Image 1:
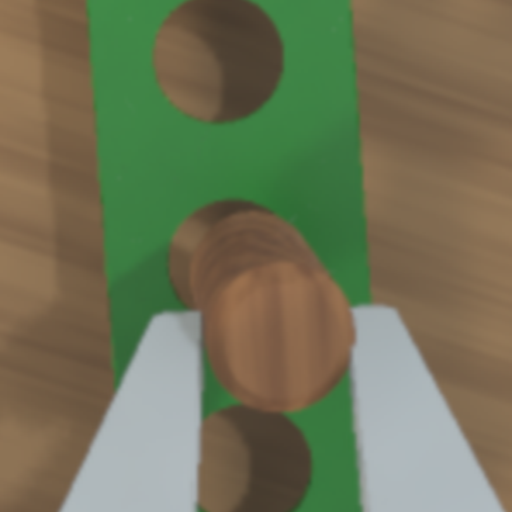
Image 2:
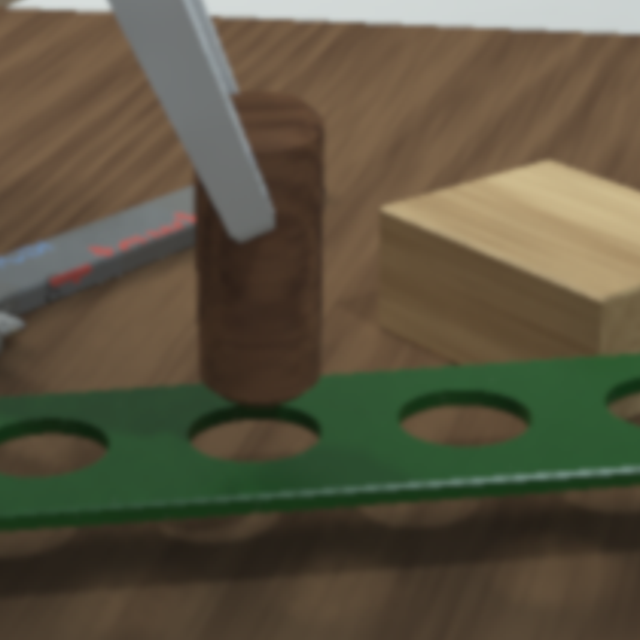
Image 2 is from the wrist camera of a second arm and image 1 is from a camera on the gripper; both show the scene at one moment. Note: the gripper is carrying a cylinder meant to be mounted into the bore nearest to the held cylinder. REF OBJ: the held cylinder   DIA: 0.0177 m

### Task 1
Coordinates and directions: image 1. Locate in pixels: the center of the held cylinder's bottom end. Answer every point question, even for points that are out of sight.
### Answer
[250, 270]
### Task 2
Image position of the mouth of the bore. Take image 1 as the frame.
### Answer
[233, 264]
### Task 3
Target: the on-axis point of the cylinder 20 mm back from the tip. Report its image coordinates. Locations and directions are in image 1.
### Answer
[264, 300]
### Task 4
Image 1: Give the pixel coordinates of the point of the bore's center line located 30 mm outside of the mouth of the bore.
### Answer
[227, 311]
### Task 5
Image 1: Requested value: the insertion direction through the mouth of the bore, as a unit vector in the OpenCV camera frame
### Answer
[-0.03, -0.03, 1.00]
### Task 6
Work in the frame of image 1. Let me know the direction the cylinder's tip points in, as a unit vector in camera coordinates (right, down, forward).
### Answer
[-0.13, -0.02, 0.99]
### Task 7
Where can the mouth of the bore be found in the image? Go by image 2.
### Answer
[254, 431]
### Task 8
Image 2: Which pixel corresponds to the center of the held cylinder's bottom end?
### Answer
[260, 382]
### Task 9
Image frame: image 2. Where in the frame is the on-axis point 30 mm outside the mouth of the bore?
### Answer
[249, 238]
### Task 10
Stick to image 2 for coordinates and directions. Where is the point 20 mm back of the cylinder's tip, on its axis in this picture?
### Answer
[259, 257]
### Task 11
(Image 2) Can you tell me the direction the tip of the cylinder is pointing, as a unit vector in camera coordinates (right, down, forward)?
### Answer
[0.03, 0.82, 0.58]
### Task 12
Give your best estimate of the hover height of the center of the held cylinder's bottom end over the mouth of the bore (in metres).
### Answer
0.0091
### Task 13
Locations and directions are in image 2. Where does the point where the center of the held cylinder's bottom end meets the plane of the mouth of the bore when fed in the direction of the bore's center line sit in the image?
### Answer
[261, 439]
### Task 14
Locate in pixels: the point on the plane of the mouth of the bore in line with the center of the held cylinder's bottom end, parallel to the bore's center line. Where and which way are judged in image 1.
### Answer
[251, 257]
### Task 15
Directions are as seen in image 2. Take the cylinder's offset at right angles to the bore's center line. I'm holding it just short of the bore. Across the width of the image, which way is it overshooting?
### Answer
To the right.
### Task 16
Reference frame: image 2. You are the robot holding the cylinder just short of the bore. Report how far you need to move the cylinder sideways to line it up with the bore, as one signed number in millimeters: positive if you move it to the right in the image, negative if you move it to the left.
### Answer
-1.0 mm
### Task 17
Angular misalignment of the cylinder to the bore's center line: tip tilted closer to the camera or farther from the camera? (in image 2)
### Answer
farther
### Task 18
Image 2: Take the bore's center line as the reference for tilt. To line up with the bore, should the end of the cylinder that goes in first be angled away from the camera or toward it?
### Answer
toward
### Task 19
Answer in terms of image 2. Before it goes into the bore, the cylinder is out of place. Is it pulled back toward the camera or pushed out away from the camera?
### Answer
Pulled back
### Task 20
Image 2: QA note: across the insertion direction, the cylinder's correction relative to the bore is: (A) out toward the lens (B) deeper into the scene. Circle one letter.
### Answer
B
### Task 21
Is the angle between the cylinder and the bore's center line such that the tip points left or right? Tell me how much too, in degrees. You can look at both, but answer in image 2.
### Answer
1 deg left
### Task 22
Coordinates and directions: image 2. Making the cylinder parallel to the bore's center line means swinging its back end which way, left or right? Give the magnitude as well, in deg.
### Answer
1 deg left
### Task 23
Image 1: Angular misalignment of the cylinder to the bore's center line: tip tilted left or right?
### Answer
left
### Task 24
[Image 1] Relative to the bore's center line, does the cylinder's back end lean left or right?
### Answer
right
